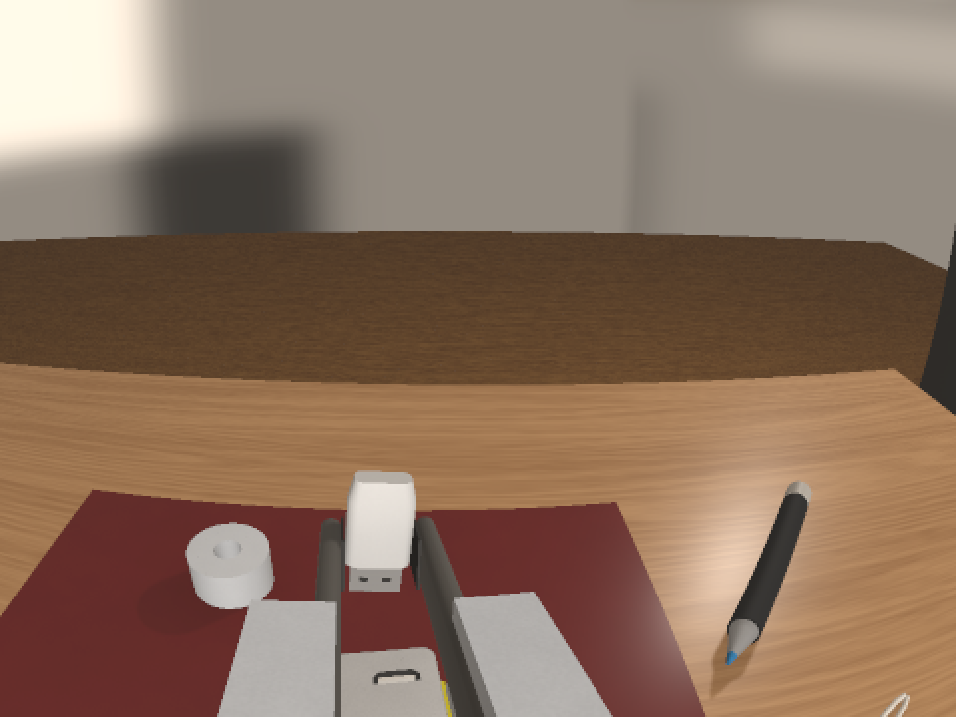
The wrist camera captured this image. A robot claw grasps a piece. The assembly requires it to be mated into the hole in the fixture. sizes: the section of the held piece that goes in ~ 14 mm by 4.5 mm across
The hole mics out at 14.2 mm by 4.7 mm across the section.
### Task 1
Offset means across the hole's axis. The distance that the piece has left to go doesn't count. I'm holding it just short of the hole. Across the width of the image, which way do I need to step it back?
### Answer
To the right.
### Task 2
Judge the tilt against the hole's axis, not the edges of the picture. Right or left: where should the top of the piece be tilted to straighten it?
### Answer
left
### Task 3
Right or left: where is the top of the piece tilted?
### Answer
right
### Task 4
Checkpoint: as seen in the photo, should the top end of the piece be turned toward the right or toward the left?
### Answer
left
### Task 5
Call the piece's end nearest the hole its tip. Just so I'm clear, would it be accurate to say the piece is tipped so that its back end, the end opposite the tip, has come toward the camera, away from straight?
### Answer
No
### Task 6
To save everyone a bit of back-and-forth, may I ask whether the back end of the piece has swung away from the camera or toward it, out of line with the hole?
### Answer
Away
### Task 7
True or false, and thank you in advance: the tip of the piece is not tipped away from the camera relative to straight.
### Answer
True
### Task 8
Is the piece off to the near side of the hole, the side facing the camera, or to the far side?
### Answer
far
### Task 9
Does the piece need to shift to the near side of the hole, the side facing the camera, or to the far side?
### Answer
near
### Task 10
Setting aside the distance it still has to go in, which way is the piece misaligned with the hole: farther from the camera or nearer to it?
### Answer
Farther
